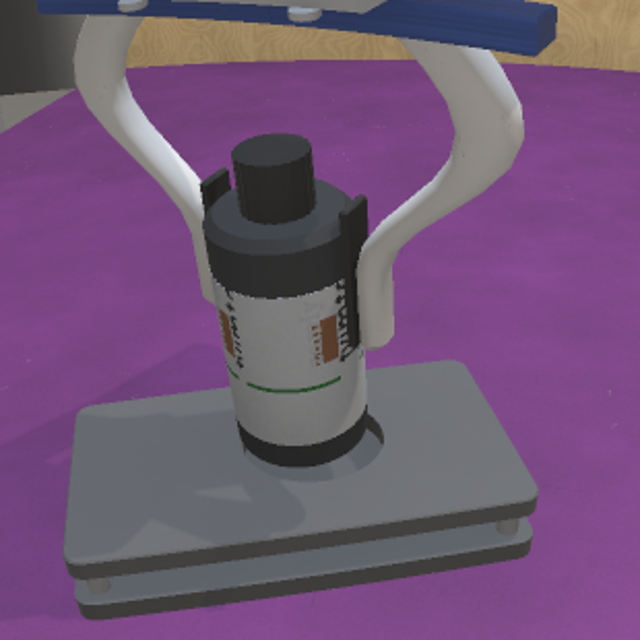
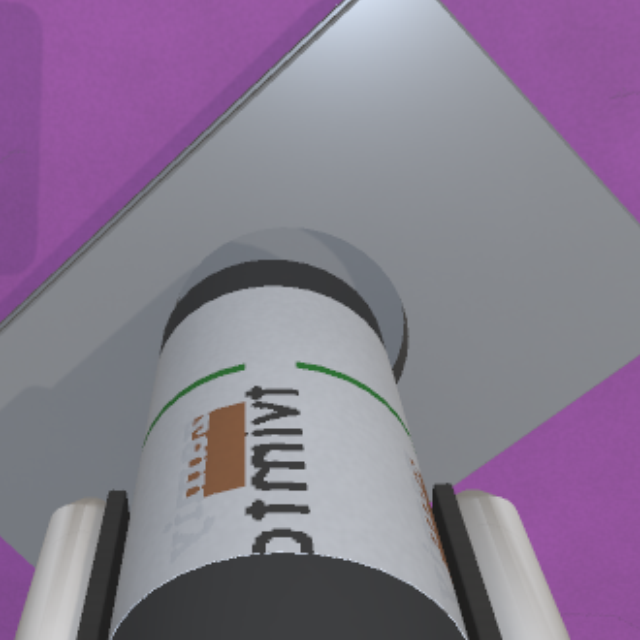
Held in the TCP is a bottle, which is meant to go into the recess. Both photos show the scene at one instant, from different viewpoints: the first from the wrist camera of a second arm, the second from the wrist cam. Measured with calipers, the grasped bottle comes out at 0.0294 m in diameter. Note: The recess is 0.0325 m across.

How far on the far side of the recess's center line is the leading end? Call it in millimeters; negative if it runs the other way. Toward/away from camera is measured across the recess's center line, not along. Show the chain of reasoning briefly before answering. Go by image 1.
Image 1: leading end at (303, 428), recess at (313, 438)
Image 2: leading end at (271, 348), recess at (288, 339)
Let g be the gap along the axis, d the offset away from image 1's camera, and s the offset to the right in image 1
s ≈ -2.0 mm
In image 1 it looks 2.5 mm out along the axis: 0.82 g + 0.57 d = 2.5
In image 2 it looks 1.3 mm out along the axis: 0.45 g - 0.72 d - 0.53 s = 1.3
Solving: g = 2.3 mm, d = 1.1 mm
Answer: +1.1
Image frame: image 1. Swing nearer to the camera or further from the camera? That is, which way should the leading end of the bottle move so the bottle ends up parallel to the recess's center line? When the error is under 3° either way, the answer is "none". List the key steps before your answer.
Leading end at (303, 428)
50 mm back along its center line: (281, 239)
If it were straight, that would be at (290, 222)
The difference has a component of 13.3 px nearer to the camera
At about 1.84 px/mm, that's 13.3 / 1.84 = 7.2 mm
Its back end leans asin(7.2 / 50) = 8° that way, so its leading end points further from the camera
Answer: Nearer
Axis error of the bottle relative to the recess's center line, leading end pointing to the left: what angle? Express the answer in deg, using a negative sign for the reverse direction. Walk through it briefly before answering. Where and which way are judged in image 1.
Leading end at (303, 428)
50 mm back along its center line: (281, 239)
If it were straight, that would be at (290, 222)
The difference has a component of 9.0 px to the left
At about 5.07 px/mm, that's 9.0 / 5.07 = 1.8 mm
Its back end leans asin(1.8 / 50) = 2° that way, so its leading end points to the right
Answer: -2
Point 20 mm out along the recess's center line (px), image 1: (308, 363)
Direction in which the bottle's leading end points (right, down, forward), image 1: [0.09, 0.72, 0.69]
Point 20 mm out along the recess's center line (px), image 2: (287, 420)
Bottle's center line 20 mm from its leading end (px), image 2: (276, 454)
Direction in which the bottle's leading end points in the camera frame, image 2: [0.04, -0.38, 0.92]
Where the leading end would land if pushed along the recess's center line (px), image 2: (271, 340)
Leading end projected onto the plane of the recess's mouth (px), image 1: (304, 436)
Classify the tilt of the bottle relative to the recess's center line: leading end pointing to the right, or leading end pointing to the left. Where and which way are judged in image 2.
Left
